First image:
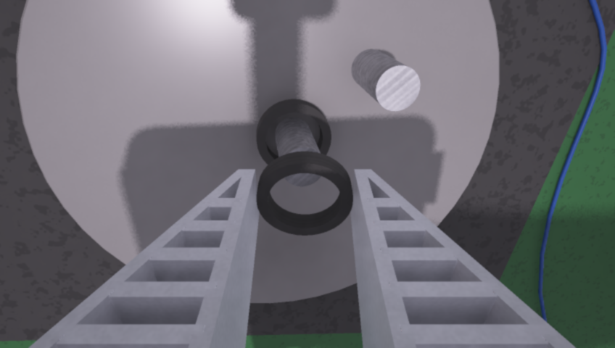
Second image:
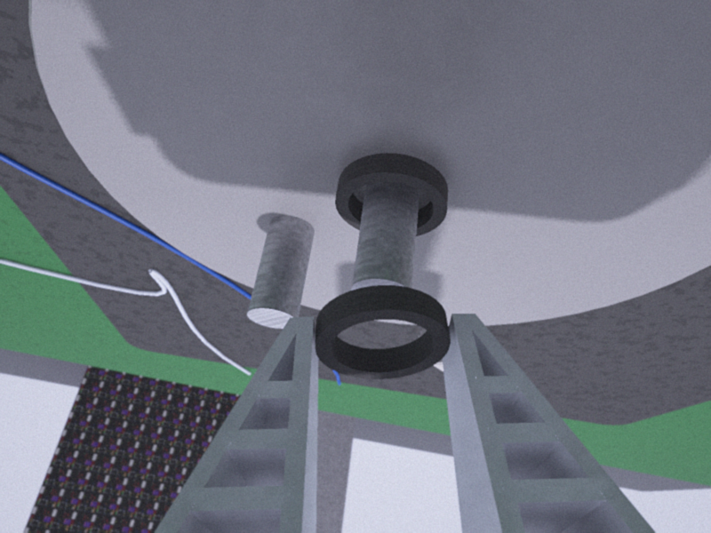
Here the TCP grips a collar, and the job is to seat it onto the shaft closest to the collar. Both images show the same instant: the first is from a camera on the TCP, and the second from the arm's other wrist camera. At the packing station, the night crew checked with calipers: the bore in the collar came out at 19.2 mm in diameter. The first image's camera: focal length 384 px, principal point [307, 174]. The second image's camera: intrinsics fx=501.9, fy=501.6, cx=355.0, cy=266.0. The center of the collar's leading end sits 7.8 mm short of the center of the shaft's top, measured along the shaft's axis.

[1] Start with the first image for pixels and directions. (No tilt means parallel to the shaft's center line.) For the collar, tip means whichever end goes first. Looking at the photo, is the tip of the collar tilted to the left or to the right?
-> To the right.
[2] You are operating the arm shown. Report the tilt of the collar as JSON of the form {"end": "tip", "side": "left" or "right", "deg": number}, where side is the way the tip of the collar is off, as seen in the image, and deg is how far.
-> {"end": "tip", "side": "right", "deg": 11}
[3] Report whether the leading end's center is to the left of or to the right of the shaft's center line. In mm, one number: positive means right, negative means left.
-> -1.3
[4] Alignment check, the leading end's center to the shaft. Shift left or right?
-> Right
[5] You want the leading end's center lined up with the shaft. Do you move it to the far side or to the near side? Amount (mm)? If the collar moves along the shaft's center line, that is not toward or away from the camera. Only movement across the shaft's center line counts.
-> 2.4 mm to the near side
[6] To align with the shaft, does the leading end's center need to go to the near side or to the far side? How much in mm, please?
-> 2.4 mm to the near side
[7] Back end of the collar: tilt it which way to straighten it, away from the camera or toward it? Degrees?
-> Toward the camera, 9°
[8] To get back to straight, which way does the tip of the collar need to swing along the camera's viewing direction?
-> Away from the camera
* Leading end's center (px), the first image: [304, 188]
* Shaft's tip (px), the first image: [303, 167]
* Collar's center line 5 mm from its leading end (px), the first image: [304, 201]
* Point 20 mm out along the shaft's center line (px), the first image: [314, 203]
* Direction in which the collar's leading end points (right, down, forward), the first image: [0.00, -0.62, 0.79]
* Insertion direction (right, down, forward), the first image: [-0.15, -0.45, 0.88]
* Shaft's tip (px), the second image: [381, 292]
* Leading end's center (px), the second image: [381, 323]
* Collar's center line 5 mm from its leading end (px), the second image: [382, 346]
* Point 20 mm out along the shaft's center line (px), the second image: [370, 389]
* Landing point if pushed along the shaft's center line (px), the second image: [384, 287]
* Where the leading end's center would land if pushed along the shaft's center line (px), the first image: [301, 175]
